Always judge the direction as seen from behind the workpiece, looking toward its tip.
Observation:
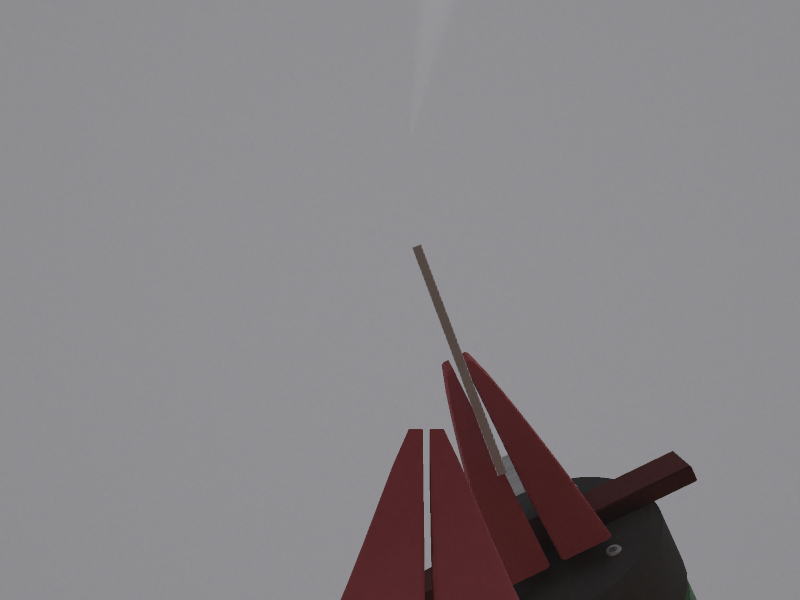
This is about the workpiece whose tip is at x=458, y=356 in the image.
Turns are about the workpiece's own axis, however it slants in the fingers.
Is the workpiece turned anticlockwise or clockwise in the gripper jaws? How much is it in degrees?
6° anticlockwise
